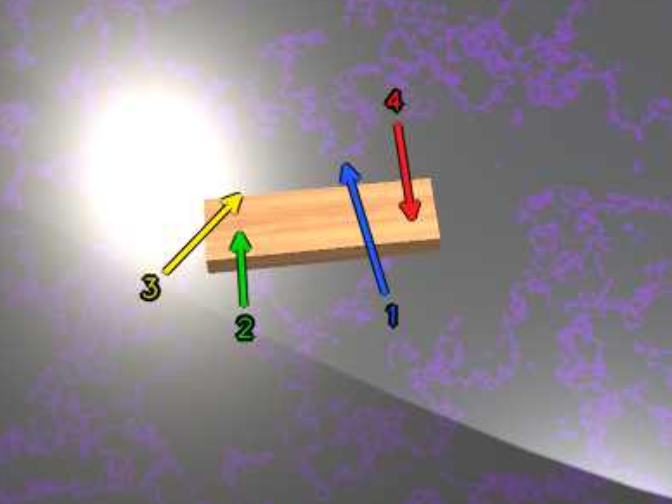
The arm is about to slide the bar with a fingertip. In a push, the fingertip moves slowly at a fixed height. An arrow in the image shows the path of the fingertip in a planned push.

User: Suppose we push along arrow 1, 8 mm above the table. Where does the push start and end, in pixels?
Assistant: From [384, 292] to [346, 167]

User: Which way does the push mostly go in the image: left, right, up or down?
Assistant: up

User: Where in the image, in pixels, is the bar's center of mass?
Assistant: [320, 225]

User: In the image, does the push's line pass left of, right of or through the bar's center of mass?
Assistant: Right of it

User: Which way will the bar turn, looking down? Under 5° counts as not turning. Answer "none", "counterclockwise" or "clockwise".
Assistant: counterclockwise
